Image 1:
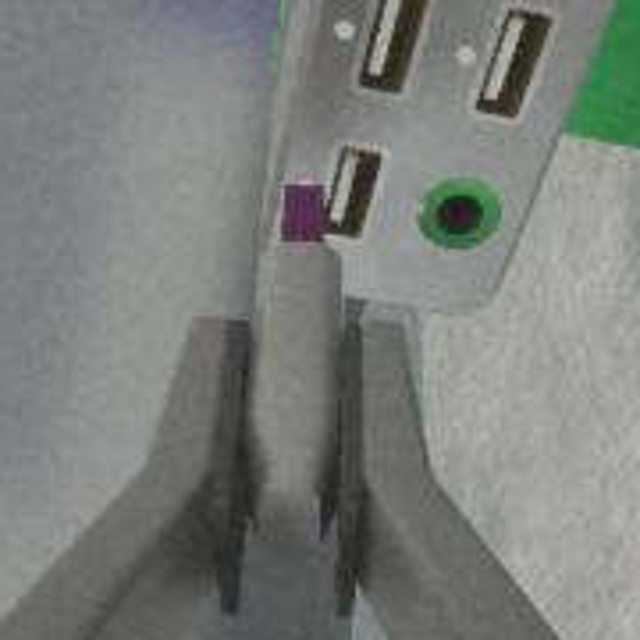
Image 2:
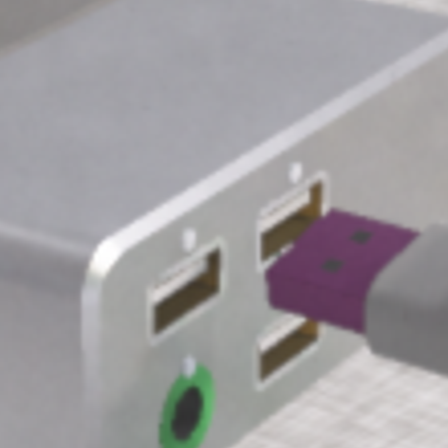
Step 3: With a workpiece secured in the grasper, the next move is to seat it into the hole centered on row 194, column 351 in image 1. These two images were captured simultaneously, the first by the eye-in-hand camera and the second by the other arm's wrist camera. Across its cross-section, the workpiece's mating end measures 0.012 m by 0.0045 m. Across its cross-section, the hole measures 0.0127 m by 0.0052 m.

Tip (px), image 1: [305, 227]
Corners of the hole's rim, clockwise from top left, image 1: [341, 145], [384, 153], [359, 239], [319, 232]
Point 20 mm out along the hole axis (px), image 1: [351, 294]
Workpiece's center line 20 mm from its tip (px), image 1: [298, 349]
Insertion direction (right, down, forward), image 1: [0.01, -0.67, 0.75]
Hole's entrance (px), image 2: [186, 290]
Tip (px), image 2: [298, 256]
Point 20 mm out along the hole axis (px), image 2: [360, 337]
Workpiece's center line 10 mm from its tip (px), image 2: [386, 281]
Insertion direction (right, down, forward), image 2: [-0.84, -0.31, 0.45]
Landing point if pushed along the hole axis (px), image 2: [196, 230]
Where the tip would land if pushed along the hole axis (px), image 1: [308, 172]
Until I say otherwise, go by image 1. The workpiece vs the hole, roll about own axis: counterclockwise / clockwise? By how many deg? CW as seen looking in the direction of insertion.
11° counterclockwise
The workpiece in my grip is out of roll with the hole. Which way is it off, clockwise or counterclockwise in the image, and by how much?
Counterclockwise, by 11°.
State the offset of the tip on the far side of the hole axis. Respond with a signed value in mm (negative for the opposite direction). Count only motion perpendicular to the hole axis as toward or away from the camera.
-2.9
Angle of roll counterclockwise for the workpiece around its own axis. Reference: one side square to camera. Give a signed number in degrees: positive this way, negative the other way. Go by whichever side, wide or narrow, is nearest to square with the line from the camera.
3
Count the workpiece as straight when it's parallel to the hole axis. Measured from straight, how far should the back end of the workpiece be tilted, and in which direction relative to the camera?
2°, toward the camera
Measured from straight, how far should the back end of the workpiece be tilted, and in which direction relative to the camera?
2°, toward the camera
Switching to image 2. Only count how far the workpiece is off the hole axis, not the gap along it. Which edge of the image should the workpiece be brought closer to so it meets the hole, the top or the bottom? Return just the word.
bottom
